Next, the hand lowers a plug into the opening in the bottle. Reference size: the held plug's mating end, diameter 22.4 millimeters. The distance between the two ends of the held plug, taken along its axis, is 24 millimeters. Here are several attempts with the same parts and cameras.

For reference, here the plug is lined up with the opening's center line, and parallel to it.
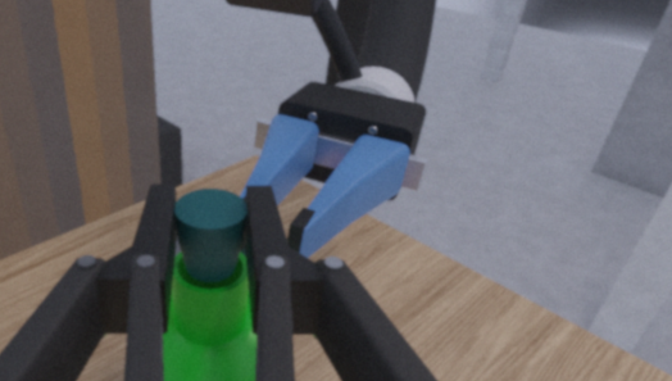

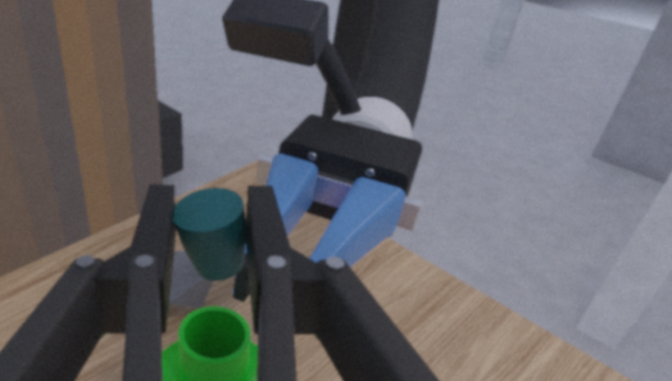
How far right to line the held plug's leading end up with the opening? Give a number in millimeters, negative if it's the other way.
-1.4

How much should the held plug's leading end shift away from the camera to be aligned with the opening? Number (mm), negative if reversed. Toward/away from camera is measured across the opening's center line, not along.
-6.0

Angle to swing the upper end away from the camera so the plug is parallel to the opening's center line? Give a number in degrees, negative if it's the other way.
0

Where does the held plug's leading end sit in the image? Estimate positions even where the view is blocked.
[219, 263]

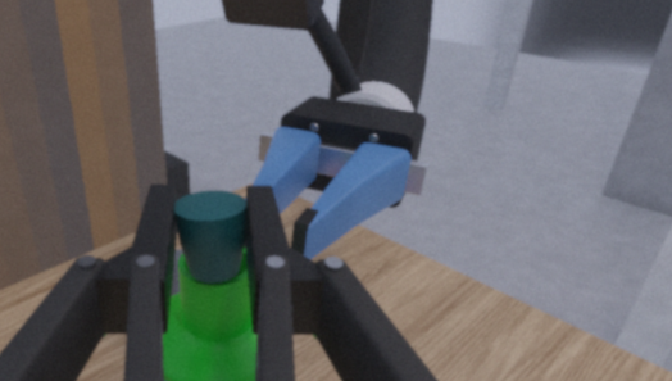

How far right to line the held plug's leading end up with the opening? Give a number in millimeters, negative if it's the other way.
0.7

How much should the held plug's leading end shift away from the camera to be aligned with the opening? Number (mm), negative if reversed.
6.8

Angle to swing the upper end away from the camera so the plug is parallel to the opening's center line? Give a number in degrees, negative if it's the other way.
-5

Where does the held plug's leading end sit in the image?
[214, 269]

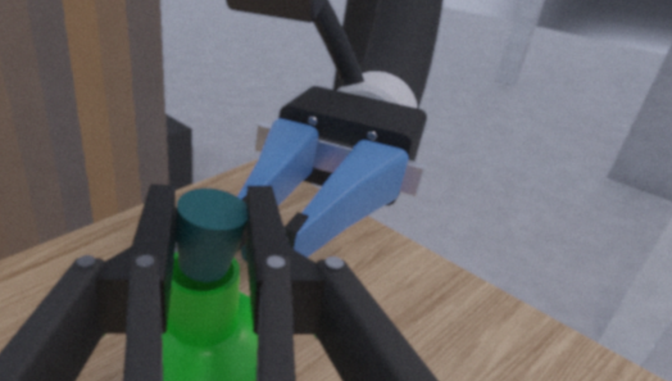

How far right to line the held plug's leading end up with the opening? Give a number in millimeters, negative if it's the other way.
-0.4

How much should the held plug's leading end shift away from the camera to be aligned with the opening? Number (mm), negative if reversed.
2.0

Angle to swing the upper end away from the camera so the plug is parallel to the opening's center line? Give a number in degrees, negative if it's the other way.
0

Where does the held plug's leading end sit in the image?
[203, 264]

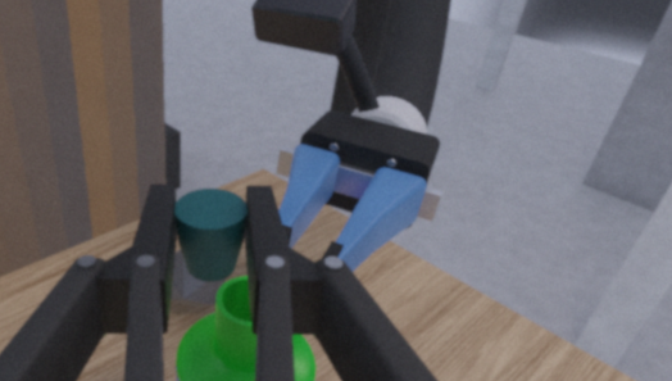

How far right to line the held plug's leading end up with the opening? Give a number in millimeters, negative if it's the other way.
15.8

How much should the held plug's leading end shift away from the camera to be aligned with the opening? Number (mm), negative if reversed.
5.7

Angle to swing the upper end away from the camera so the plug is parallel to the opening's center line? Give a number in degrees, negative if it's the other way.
0

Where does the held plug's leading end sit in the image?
[210, 265]

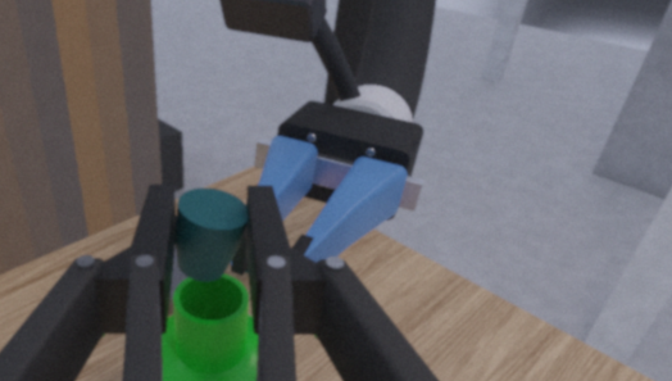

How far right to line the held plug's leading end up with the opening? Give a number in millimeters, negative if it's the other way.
3.4

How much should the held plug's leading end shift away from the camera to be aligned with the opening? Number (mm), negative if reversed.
-2.1

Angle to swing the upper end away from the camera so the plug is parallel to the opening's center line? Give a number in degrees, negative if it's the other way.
0

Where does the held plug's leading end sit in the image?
[201, 264]
